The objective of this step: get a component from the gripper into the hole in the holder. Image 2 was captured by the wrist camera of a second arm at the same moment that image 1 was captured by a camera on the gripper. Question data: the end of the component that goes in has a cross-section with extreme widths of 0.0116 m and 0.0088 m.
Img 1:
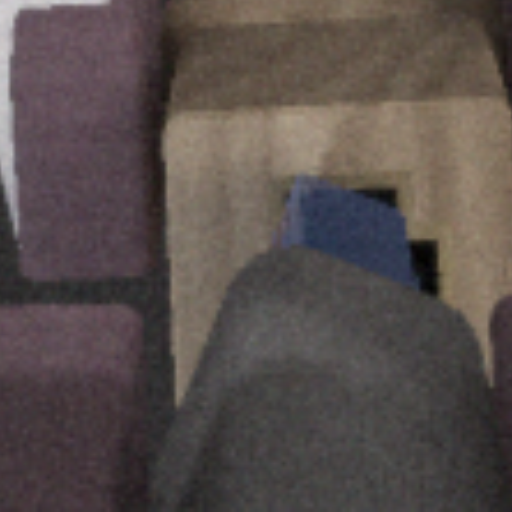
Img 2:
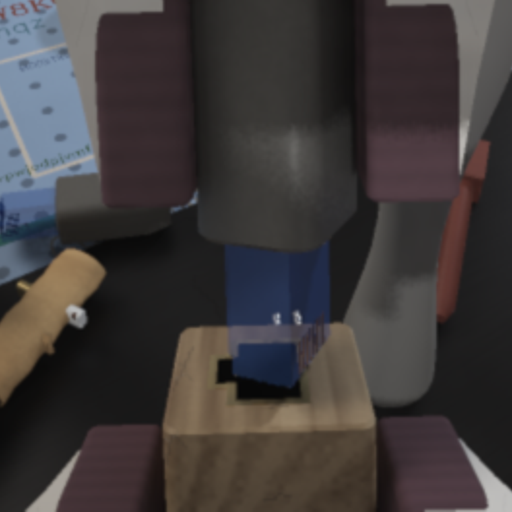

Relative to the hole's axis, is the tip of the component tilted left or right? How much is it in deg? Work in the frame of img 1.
0.0°
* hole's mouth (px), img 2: [267, 369]
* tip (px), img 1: [315, 280]
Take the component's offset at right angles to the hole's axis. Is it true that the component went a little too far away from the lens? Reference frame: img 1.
No
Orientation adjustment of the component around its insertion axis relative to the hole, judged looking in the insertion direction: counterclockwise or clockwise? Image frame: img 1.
counterclockwise
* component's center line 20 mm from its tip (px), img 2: [279, 177]
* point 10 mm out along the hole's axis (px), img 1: [351, 372]
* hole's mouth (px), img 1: [346, 286]
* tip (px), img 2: [283, 355]
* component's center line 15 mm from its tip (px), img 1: [318, 416]
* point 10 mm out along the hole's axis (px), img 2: [265, 284]
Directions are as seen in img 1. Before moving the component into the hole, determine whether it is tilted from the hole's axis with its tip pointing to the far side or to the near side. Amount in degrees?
0.0°
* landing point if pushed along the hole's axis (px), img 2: [284, 377]
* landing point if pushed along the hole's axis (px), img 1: [314, 260]
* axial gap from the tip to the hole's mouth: 2.5 mm
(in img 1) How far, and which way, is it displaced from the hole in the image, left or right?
1.8 mm left
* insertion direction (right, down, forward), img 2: [0.03, 0.99, 0.13]
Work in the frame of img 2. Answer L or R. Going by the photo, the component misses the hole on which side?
R
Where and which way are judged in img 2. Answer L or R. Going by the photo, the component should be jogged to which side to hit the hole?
L
